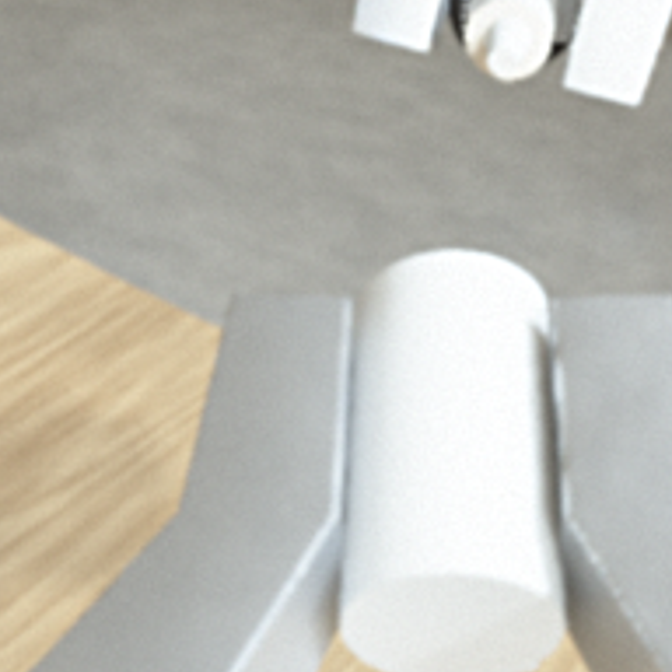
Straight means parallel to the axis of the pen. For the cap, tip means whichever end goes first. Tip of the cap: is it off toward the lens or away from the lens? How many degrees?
Toward the lens, 19°

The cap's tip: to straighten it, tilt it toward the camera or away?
Away, by 19°.

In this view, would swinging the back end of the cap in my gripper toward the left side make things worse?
No

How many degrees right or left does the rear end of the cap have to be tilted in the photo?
9° left.

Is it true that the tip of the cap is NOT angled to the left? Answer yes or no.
no

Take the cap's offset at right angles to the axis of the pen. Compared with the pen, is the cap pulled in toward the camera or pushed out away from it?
Pushed out
